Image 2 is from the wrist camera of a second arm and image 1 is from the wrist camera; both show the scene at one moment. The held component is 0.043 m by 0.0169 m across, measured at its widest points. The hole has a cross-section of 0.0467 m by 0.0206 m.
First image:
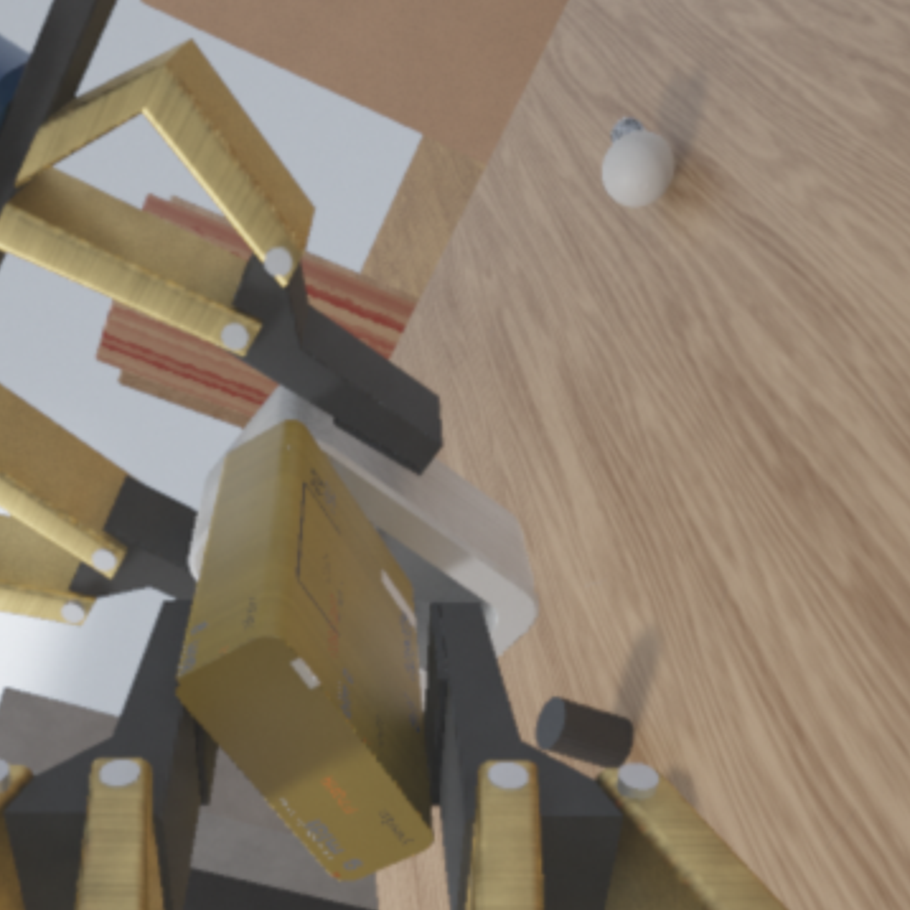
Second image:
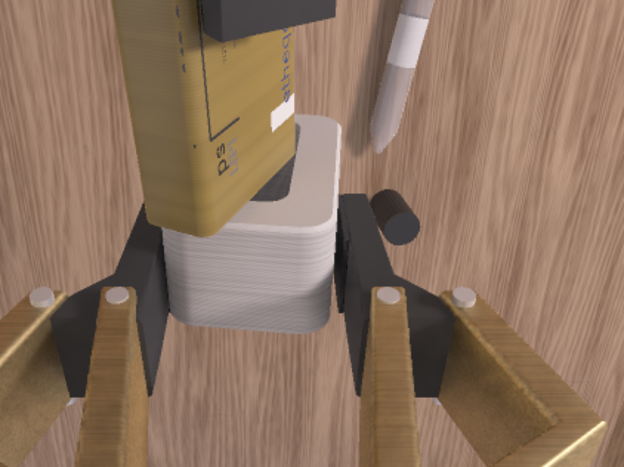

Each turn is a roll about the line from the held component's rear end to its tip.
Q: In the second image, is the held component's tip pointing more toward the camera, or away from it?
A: Away
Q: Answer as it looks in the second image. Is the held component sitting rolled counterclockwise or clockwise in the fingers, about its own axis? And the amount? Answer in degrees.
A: Counterclockwise, 32°
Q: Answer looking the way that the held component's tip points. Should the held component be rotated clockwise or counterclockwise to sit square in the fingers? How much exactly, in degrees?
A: Clockwise, 32°
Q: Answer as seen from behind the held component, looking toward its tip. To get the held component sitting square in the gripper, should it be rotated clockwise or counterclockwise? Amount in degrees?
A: Clockwise, 32°
